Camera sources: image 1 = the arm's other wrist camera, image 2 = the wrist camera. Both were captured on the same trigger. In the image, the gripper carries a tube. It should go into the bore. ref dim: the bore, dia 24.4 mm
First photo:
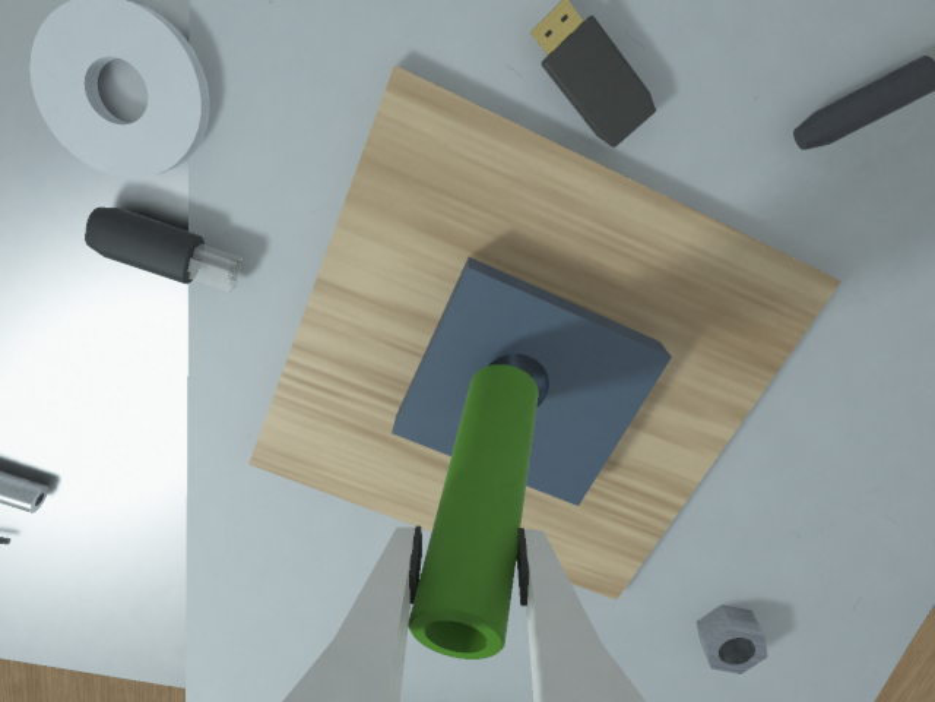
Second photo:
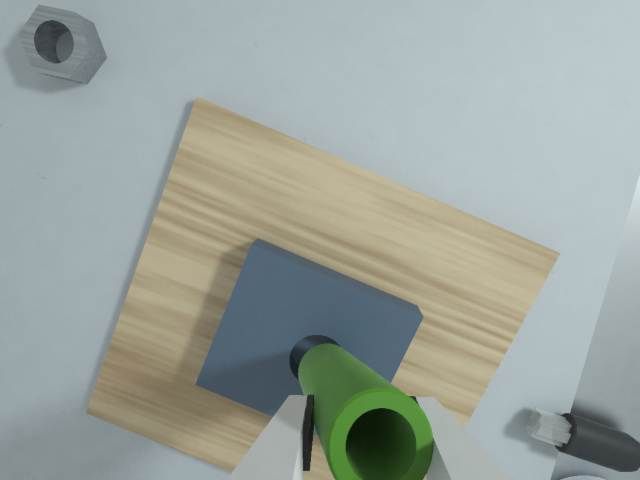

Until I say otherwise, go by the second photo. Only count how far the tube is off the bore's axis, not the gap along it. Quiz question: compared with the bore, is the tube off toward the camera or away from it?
Away from it
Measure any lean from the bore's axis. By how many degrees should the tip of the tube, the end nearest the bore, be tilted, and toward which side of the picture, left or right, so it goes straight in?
8° to the right
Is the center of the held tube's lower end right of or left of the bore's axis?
Right
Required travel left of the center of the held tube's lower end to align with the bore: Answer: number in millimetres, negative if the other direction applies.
4.4
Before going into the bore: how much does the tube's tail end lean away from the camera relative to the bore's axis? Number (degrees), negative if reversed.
-18
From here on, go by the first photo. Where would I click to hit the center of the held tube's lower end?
(503, 390)
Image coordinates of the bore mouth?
(514, 385)
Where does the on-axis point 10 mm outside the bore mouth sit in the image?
(516, 397)
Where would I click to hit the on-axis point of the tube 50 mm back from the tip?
(480, 510)
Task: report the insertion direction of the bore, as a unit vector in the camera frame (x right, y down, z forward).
[0.01, -0.38, 0.92]
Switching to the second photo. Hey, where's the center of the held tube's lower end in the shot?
(326, 372)
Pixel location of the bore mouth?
(317, 361)
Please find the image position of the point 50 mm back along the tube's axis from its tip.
(349, 402)
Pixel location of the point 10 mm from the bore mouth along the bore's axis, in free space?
(316, 372)
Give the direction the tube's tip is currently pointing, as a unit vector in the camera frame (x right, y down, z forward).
[-0.12, 0.13, 0.98]
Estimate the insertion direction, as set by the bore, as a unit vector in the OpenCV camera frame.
[0.04, -0.18, 0.98]
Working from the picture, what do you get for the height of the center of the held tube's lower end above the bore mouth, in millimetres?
7.3 mm
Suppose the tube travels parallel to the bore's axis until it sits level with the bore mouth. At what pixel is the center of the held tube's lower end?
(327, 364)
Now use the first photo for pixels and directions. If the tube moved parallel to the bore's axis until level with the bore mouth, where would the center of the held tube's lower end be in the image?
(503, 381)
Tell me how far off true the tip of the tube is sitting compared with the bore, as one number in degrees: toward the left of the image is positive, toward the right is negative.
-12°
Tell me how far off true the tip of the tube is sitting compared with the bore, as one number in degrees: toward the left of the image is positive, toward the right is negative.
-12°
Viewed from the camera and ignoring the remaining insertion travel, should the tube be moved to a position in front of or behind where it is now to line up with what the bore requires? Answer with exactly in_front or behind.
behind
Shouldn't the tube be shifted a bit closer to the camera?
No
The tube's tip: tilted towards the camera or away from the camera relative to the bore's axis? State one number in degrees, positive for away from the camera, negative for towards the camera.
-16
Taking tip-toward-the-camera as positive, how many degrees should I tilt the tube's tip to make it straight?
-16 degrees
